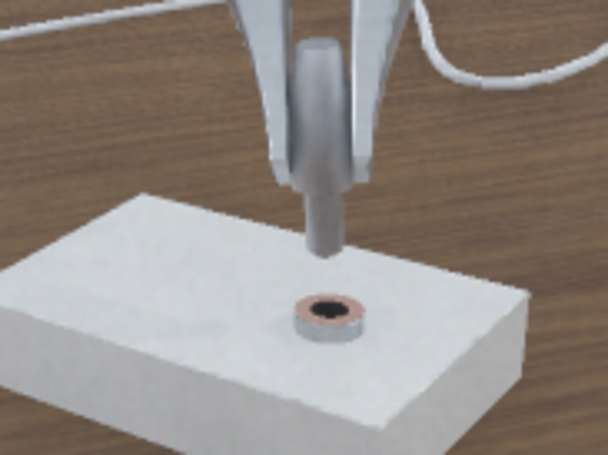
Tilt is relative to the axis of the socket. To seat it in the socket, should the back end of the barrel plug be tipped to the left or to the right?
right

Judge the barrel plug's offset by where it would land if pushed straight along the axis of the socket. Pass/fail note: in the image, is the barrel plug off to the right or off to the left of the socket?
Off to the left
